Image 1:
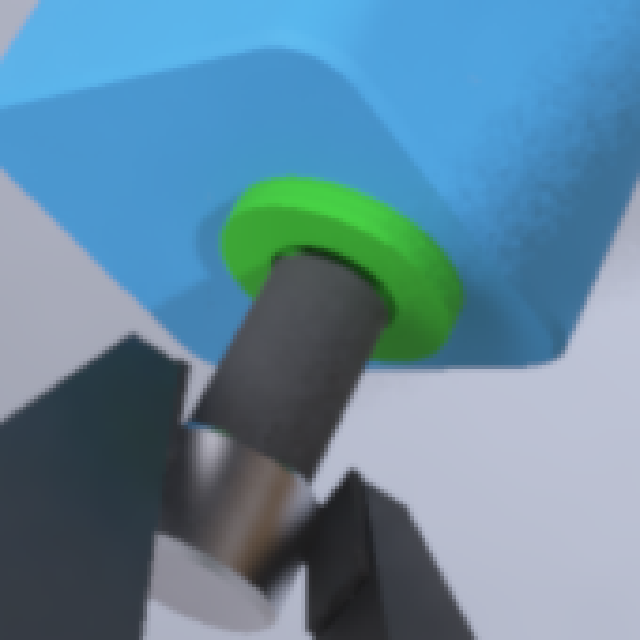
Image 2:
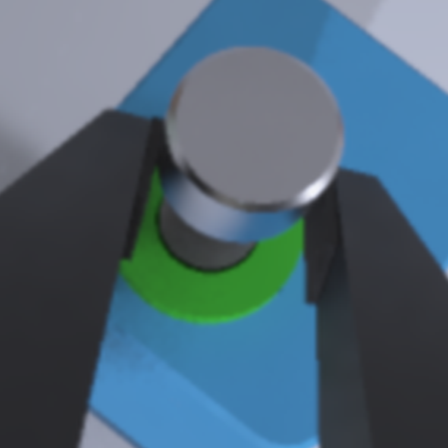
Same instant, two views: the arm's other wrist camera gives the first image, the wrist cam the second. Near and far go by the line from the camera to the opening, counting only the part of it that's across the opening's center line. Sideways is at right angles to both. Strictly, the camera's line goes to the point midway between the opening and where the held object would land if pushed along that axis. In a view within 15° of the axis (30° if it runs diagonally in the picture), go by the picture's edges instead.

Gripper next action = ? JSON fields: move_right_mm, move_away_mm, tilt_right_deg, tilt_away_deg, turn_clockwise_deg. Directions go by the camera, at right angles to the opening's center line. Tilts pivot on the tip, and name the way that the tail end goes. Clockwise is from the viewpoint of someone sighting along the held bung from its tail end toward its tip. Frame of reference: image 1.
{"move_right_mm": 0.0, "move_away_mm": 0.0, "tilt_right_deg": 0, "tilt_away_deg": 0, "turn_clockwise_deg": 0}

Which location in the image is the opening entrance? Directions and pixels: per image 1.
(333, 288)

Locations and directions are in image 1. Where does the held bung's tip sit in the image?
(329, 295)

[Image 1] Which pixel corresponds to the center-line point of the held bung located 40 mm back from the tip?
(184, 578)

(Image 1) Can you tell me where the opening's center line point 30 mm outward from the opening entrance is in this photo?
(227, 495)

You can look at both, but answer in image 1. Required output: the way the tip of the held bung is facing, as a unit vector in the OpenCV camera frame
[0.42, -0.83, 0.38]

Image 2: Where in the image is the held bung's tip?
(209, 219)

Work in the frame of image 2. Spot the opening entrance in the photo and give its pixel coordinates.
(208, 221)

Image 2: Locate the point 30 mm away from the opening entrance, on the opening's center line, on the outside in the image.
(241, 158)

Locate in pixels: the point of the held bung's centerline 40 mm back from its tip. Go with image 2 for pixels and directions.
(256, 128)

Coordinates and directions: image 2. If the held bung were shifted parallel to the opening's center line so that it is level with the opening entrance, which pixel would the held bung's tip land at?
(208, 221)

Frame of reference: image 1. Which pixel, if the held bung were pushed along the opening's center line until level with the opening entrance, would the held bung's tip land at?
(333, 288)
